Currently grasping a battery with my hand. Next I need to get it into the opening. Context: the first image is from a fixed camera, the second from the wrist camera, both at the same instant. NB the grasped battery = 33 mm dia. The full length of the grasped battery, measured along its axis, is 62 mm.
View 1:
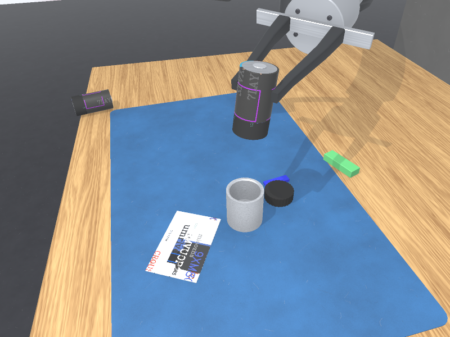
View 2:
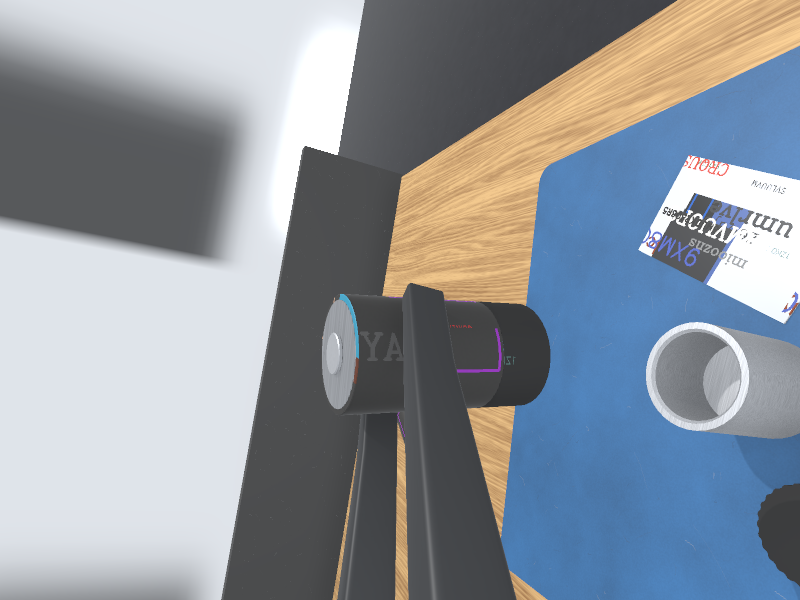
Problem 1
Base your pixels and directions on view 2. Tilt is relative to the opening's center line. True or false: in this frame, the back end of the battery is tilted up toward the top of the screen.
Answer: False
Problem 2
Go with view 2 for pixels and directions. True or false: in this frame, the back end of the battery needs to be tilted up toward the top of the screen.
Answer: True
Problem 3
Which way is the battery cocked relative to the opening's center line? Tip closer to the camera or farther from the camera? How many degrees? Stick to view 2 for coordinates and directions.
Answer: 3° farther
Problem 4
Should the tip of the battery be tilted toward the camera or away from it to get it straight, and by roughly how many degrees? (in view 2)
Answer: Toward the camera, 3°
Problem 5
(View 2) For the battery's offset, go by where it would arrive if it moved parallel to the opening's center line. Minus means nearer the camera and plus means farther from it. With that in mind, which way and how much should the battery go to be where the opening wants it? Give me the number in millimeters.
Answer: -5 mm
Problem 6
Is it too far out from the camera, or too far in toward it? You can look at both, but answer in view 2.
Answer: Too far out from the camera, 5 mm.
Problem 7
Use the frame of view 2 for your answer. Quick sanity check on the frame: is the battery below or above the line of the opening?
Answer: Below
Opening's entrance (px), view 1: (245, 189)
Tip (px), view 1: (249, 131)
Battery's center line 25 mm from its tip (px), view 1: (253, 106)
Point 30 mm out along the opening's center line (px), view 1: (245, 168)
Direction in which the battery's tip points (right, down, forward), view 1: [-0.09, 0.82, 0.56]
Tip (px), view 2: (515, 353)
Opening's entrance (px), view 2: (692, 375)
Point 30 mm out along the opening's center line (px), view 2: (634, 365)
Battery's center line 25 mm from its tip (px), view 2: (450, 353)
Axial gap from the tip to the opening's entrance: 77 mm
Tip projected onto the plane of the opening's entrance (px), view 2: (679, 380)
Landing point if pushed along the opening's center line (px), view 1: (248, 192)
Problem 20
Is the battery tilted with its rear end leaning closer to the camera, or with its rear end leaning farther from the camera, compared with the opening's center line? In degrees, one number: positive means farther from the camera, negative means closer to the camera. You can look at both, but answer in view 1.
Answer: 4
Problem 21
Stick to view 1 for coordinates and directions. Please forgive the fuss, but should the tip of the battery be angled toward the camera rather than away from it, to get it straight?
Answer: No
